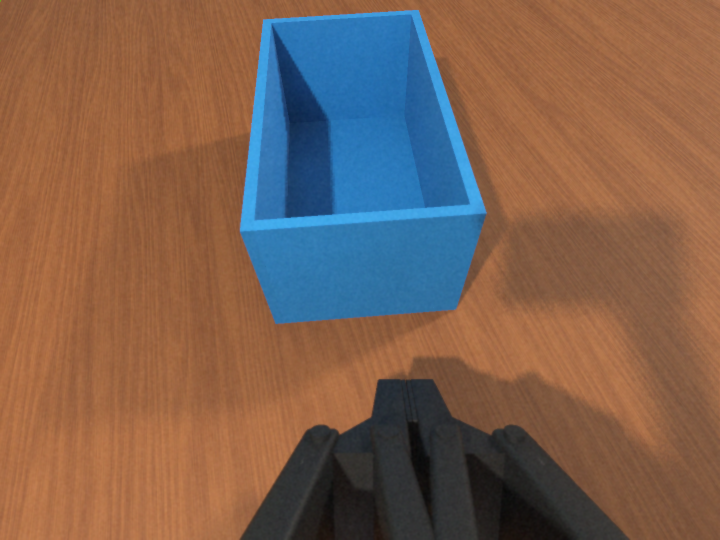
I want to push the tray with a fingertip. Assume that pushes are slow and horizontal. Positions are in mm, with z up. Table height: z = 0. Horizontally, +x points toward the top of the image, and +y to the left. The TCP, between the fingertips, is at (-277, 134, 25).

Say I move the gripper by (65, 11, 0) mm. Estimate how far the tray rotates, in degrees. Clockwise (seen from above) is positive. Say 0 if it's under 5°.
0

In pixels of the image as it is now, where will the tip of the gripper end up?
(365, 244)
